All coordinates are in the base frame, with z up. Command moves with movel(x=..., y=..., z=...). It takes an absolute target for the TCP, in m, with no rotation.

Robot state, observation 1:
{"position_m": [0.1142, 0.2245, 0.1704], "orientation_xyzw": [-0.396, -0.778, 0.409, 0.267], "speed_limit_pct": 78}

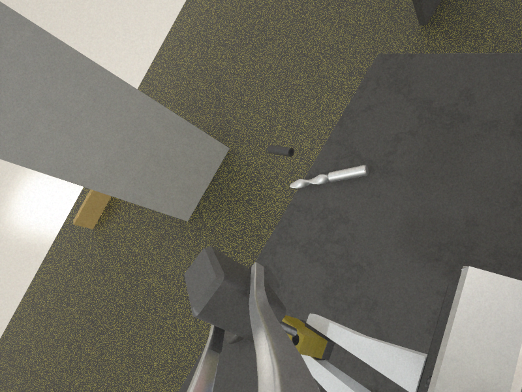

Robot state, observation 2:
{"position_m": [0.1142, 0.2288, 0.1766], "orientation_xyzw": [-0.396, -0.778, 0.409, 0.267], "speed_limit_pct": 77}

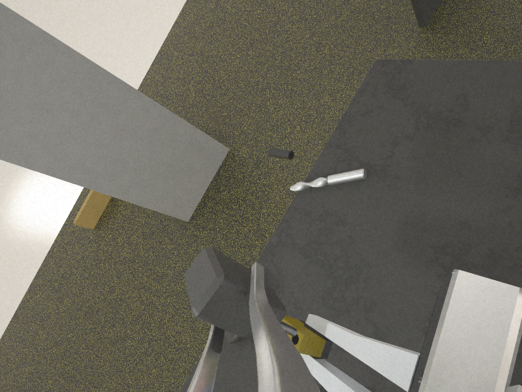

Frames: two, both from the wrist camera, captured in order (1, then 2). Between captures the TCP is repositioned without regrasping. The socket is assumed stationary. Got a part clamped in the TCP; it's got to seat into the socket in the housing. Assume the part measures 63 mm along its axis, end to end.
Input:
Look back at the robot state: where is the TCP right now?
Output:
[0.1142, 0.2288, 0.1766]
